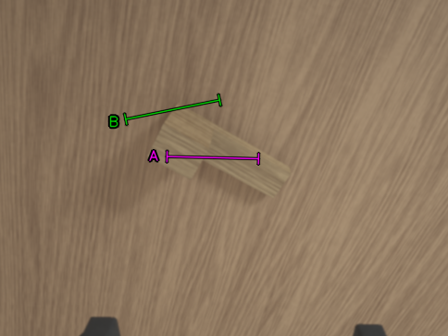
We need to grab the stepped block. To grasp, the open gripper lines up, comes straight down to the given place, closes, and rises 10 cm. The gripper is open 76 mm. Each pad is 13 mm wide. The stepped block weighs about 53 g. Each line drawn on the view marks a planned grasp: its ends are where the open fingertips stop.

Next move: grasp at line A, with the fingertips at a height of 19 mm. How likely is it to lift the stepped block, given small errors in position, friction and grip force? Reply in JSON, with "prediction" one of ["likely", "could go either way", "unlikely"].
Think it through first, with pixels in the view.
Open fingertips: (167, 156) and (258, 158)
Way in: clear.
The fingers overlap it by 41 mm from their tips.
They meet a corner or a slope.
That's too steep for friction to hold.
Answer: {"prediction": "unlikely"}
